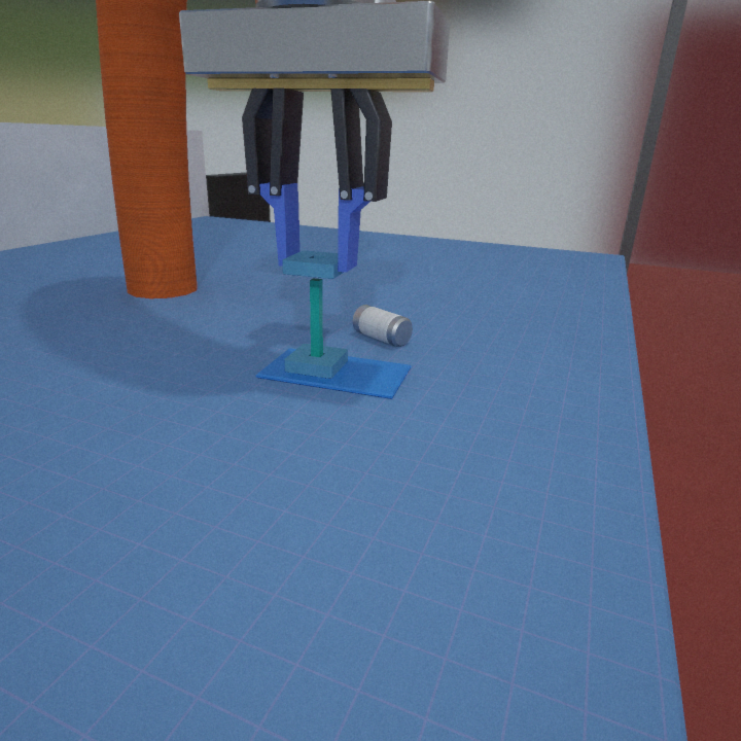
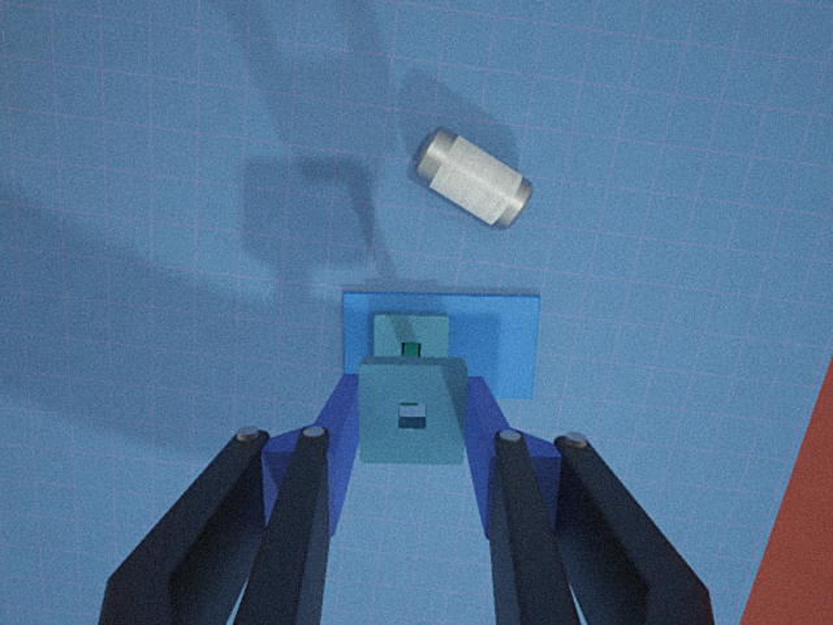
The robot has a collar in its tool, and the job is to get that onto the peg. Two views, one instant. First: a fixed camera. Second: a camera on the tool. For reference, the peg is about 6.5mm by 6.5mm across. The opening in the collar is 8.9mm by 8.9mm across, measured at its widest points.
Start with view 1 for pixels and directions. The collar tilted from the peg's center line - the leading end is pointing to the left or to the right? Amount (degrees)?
0.1° right

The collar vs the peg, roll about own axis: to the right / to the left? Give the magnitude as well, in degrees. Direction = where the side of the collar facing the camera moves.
0.0°
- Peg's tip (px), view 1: x=316, y=279
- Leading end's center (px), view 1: x=317, y=270
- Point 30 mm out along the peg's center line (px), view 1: x=315, y=233
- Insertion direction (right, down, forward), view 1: [-0.03, 0.92, 0.39]
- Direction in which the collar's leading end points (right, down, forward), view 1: [-0.03, 0.92, 0.40]
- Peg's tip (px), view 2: x=409, y=397
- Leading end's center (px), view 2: x=412, y=404
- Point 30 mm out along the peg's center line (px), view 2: x=407, y=439
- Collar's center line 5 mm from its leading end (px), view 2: x=412, y=410
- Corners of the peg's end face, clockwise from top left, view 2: x=400, y=388, x=418, y=388, x=418, y=405, x=400, y=405
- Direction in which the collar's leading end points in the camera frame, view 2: [0.00, -0.22, 0.97]
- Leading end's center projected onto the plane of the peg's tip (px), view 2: x=412, y=397
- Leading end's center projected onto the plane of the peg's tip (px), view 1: x=317, y=279

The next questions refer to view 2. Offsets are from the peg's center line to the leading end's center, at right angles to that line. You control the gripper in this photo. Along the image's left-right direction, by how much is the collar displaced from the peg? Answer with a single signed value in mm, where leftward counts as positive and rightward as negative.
-1.2 mm
